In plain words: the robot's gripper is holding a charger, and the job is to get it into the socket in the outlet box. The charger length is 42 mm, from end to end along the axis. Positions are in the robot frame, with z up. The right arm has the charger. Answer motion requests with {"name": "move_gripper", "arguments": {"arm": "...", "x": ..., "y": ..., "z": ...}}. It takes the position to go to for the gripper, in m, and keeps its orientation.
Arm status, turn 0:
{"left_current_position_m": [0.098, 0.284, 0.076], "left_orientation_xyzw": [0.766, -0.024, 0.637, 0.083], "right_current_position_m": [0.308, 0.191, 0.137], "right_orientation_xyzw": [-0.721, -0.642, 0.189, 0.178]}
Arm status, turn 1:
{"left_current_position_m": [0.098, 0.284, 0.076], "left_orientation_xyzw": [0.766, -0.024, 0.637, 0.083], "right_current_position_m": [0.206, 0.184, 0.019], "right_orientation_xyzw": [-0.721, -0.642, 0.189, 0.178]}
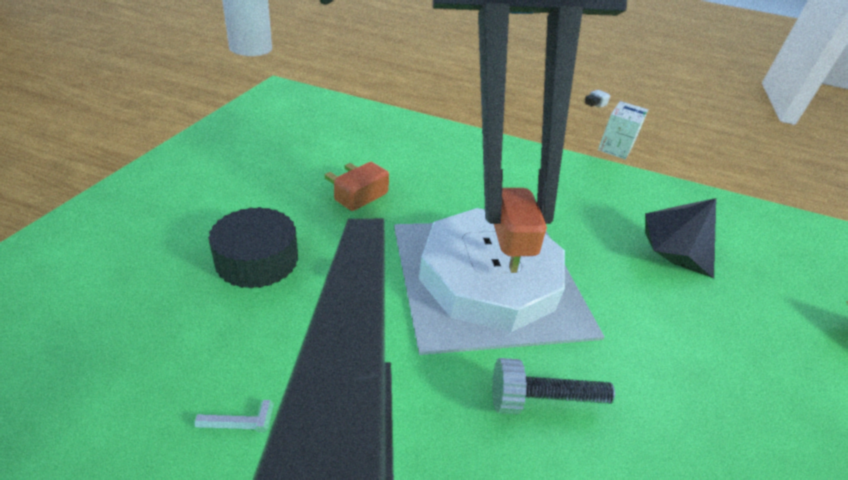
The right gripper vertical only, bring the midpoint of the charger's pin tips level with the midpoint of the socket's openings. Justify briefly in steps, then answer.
Now at [0.206, 0.184, 0.019]
Move by [0.000, 0.000, -0.008]
x: 0.206 + 0.000 = 0.206
y: 0.184 + 0.000 = 0.184
z: 0.019 - 0.008 = 0.011
Final answer: {"name": "move_gripper", "arguments": {"arm": "right", "x": 0.206, "y": 0.184, "z": 0.011}}
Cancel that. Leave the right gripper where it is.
{"name": "move_gripper", "arguments": {"arm": "right", "x": 0.206, "y": 0.184, "z": 0.019}}
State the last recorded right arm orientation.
[-0.721, -0.642, 0.189, 0.178]
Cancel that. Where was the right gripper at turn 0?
[0.308, 0.191, 0.137]
